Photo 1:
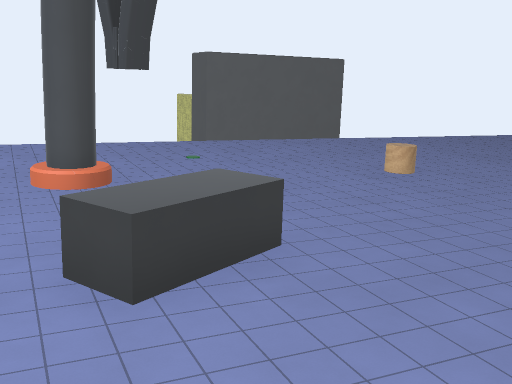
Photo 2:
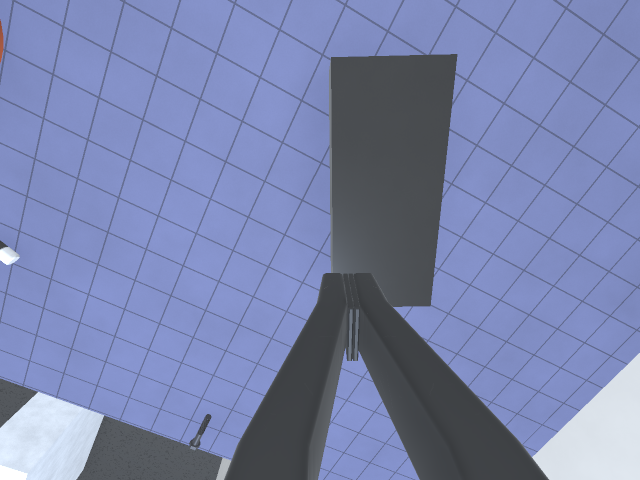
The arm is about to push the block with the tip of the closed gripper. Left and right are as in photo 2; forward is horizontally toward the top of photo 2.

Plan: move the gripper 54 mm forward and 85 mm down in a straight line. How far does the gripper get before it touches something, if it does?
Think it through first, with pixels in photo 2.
Path of the gripper's tip: (347, 296) to (338, 142)
Height above the table: 128 mm to 44 mm
After 91 mm, a finger hits the block at (335, 169).
Answer: About 91 mm
